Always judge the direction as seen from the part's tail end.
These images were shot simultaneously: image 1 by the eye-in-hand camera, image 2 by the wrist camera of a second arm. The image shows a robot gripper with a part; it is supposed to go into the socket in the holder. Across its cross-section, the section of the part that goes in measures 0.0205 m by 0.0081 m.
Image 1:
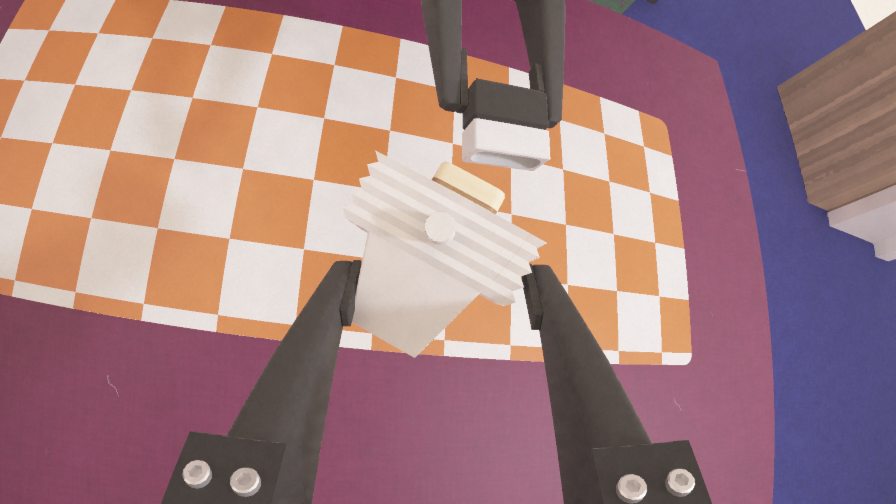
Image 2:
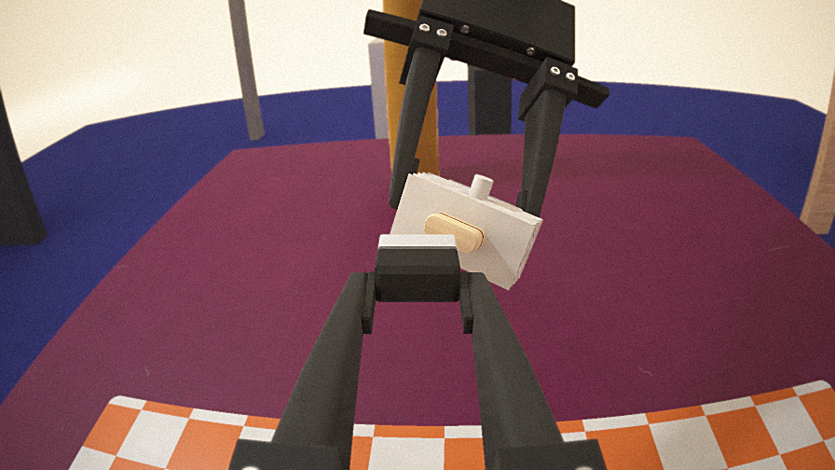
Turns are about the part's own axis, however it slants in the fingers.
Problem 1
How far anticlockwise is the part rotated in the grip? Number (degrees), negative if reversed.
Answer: 1.5
